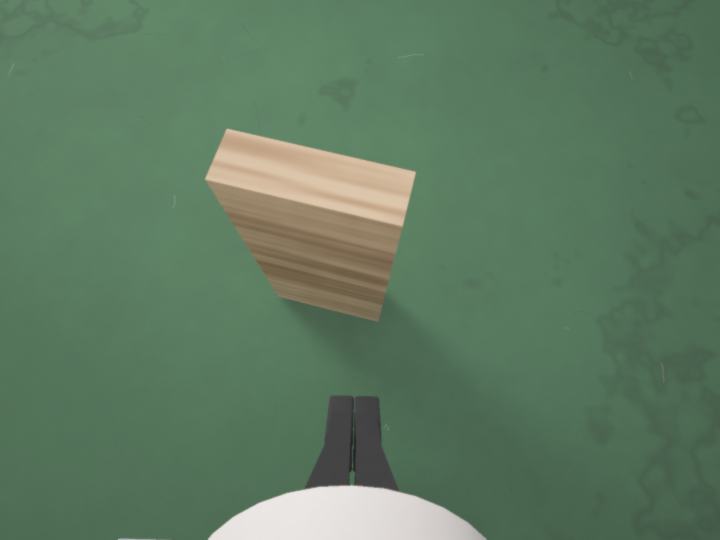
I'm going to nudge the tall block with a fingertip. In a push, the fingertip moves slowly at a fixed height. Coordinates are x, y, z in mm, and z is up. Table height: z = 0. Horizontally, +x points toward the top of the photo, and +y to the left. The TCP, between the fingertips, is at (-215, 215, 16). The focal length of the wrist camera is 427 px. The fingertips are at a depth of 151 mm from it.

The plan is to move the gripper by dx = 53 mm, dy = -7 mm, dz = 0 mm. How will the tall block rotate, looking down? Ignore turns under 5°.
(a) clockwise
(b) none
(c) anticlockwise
c
